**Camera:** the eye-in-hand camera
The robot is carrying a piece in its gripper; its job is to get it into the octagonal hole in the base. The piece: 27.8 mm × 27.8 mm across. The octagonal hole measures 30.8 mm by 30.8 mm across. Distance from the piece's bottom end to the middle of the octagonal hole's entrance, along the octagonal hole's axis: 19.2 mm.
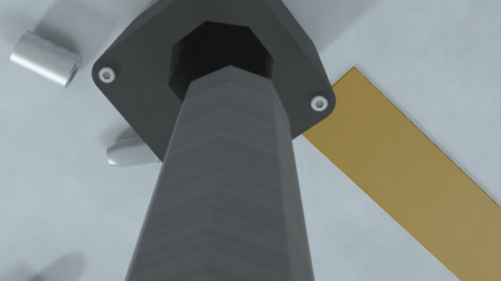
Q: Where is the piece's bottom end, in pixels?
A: [232, 117]
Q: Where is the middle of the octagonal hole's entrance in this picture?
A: [220, 72]
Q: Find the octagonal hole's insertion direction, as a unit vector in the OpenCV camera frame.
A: [0.06, -0.26, 0.96]
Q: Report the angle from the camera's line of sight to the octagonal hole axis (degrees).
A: 19
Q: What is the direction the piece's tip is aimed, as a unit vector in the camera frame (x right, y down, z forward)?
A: [0.06, -0.26, 0.96]
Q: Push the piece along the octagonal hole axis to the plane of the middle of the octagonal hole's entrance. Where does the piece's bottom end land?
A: [234, 92]
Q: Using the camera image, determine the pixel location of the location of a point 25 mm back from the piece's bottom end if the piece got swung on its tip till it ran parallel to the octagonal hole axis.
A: [228, 162]
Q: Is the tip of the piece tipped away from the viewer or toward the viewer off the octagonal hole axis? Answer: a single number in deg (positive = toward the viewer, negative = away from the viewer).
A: 0
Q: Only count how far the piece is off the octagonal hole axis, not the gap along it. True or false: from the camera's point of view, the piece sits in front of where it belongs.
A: False
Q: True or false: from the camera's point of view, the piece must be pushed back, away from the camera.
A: False
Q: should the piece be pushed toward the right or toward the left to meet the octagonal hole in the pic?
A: toward the left
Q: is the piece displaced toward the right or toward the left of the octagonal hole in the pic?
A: toward the right
